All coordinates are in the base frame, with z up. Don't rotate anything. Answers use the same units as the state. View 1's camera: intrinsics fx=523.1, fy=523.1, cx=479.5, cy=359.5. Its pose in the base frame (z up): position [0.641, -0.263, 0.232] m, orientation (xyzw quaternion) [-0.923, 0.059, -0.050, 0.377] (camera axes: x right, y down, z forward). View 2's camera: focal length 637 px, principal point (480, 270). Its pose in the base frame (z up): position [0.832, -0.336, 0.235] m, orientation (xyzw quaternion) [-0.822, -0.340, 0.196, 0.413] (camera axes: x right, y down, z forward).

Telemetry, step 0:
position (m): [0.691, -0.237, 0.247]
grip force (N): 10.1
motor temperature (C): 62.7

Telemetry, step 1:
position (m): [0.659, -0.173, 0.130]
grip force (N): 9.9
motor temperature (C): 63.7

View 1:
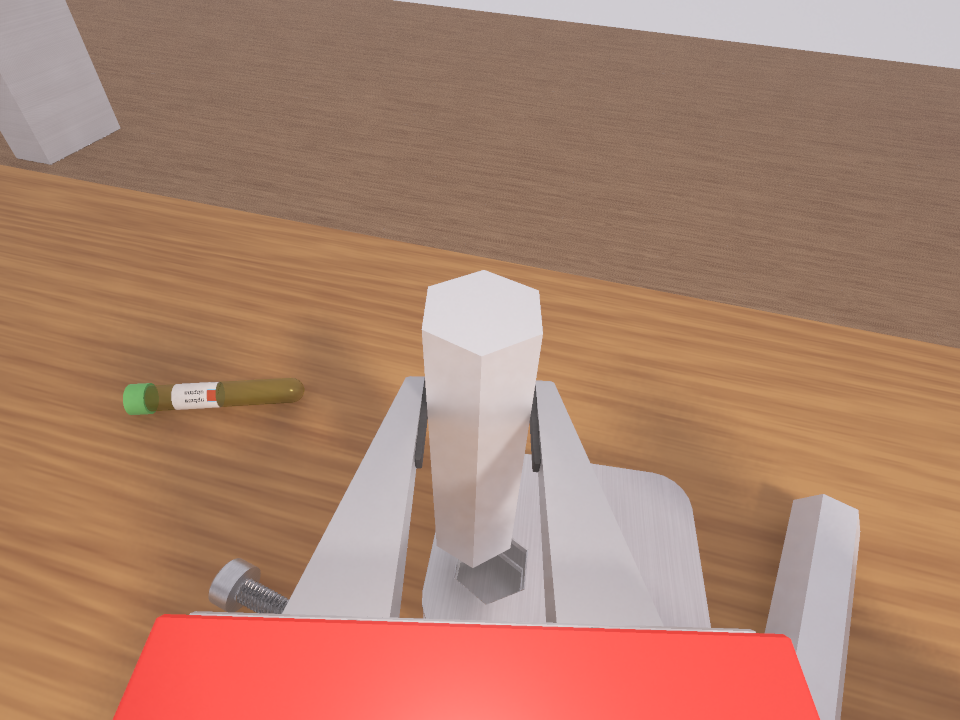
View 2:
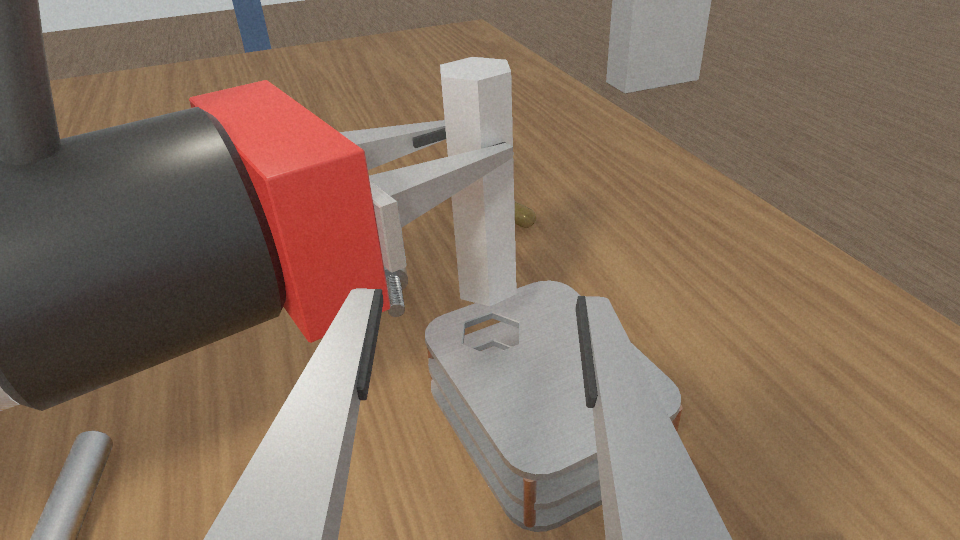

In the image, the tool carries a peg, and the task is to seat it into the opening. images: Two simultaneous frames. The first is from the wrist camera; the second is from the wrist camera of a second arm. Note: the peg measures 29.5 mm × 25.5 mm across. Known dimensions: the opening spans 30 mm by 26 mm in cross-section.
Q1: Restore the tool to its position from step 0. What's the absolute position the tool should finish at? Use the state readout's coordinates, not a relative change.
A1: [0.691, -0.237, 0.247]

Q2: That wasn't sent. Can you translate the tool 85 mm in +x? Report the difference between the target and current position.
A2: [0.085, 0.000, 0.000]

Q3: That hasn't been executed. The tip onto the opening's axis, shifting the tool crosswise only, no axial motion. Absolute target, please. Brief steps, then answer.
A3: Now at [0.659, -0.173, 0.130]
Move by [0.007, -0.005, 0.000]
x: 0.659 + 0.007 = 0.666
y: -0.173 - 0.005 = -0.178
z: 0.130 + 0.000 = 0.130
Answer: [0.666, -0.178, 0.130]
